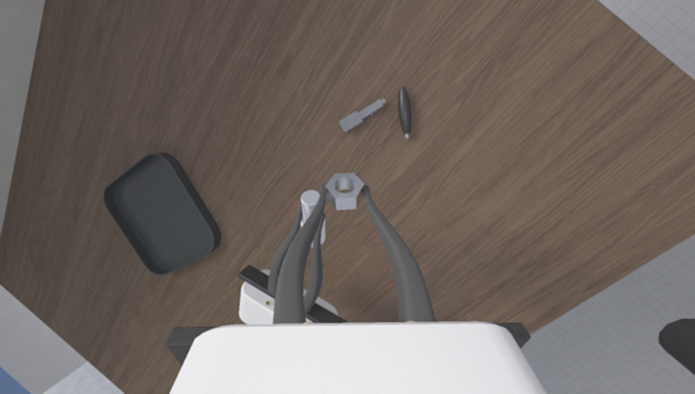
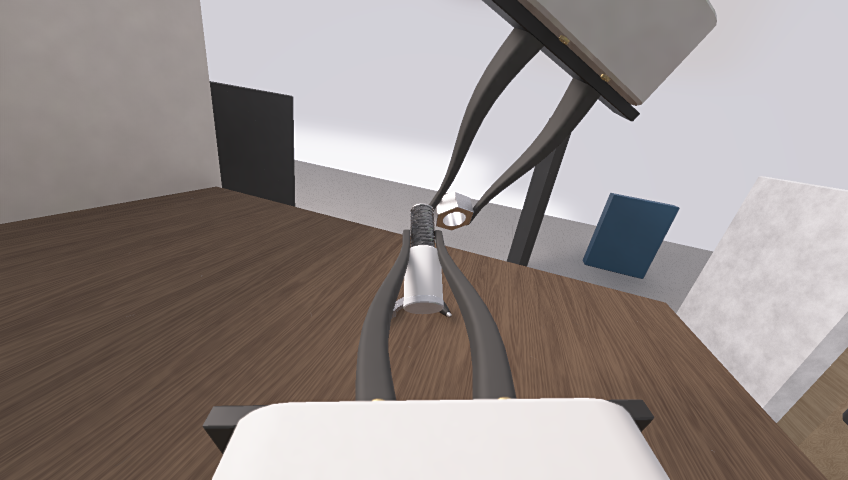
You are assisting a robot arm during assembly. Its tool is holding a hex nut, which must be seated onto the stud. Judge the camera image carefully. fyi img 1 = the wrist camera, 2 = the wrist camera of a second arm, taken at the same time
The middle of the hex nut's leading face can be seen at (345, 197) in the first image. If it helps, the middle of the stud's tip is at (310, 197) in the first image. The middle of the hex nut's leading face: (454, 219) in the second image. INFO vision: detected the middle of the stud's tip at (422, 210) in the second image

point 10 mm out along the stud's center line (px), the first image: (310, 189)
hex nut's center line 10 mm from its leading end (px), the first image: (345, 188)
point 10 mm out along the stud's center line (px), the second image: (422, 198)
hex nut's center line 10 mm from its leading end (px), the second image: (451, 208)
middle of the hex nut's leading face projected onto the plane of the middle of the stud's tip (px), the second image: (454, 221)
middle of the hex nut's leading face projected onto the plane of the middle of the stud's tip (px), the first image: (345, 198)
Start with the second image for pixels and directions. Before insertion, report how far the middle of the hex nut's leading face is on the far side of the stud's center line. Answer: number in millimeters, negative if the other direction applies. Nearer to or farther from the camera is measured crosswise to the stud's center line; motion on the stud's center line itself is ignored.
15.8
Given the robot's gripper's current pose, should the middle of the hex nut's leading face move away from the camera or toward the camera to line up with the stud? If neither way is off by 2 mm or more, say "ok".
toward
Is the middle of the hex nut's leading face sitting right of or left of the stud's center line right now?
right
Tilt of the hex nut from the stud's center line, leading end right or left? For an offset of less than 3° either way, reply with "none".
right
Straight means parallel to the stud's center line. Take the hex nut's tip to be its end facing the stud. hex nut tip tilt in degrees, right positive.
6
